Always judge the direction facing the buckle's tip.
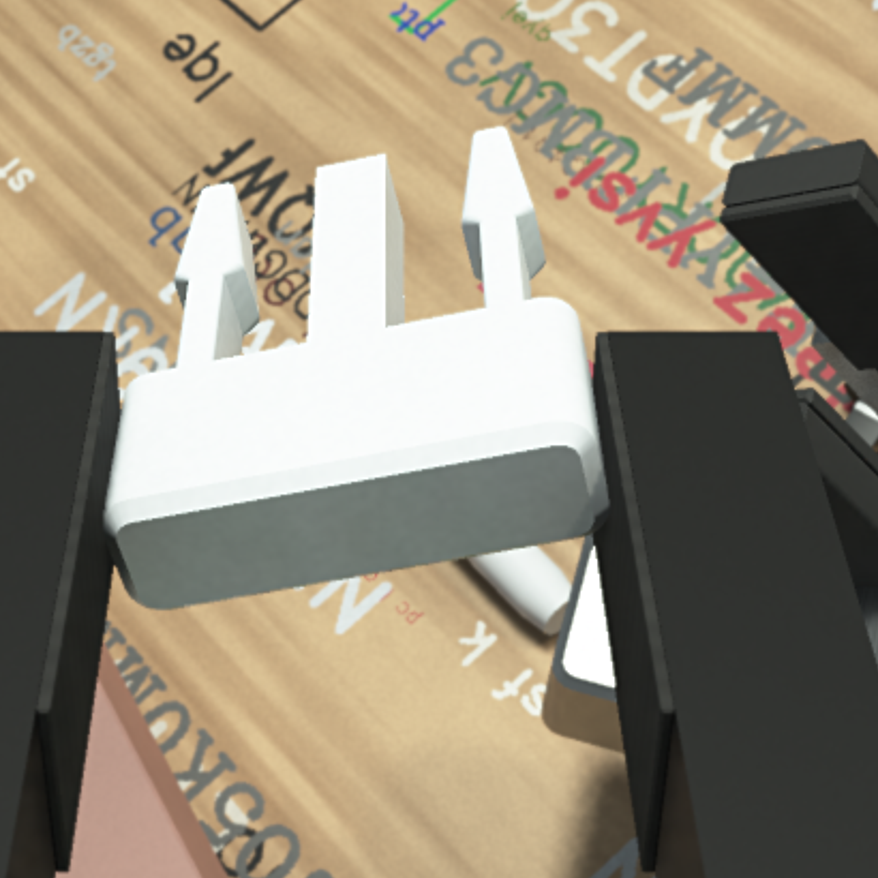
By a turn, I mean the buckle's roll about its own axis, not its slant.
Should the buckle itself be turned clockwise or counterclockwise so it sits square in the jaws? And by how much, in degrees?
Counterclockwise, 14°
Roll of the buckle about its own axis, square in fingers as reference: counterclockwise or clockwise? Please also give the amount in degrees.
Clockwise, 14°
